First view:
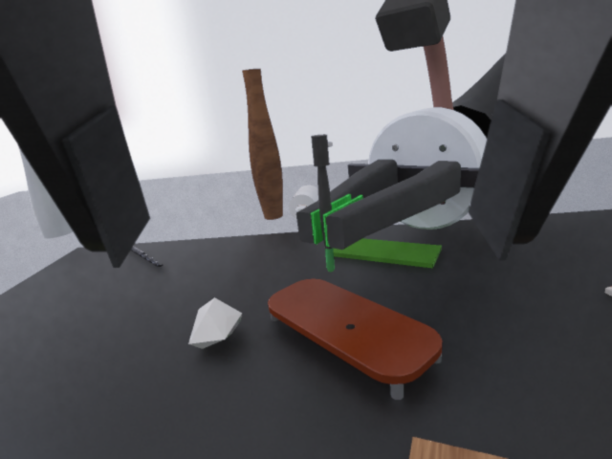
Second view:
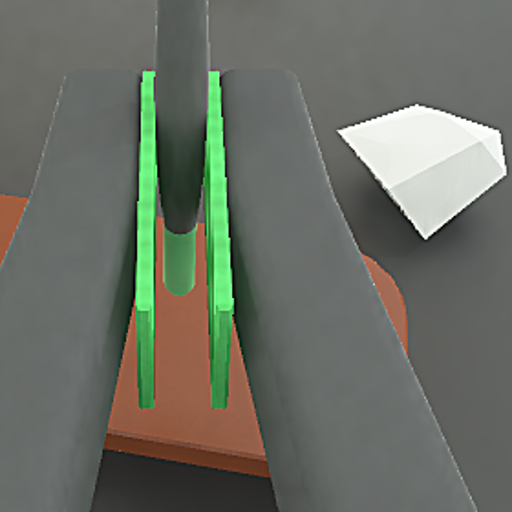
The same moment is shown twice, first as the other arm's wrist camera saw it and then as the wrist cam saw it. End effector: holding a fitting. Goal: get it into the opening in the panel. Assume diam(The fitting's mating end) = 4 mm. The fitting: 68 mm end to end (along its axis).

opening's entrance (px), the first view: [350, 326]
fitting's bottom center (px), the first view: [330, 270]
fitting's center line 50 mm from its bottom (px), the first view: [322, 175]
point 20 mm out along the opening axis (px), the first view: [347, 289]
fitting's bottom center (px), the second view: [179, 287]
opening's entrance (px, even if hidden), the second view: [42, 274]
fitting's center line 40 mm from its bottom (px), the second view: [181, 55]
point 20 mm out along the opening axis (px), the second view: [32, 182]
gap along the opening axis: 17 mm
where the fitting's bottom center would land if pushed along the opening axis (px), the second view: [178, 366]
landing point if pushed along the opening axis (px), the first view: [333, 299]

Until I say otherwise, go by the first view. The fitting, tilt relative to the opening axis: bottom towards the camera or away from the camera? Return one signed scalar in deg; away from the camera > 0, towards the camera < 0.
-1

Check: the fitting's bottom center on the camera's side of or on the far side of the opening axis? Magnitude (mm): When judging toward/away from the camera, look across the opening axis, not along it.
far side, 25 mm

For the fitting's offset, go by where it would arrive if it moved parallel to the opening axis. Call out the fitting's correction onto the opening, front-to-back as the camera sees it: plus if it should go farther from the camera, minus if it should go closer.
-25 mm
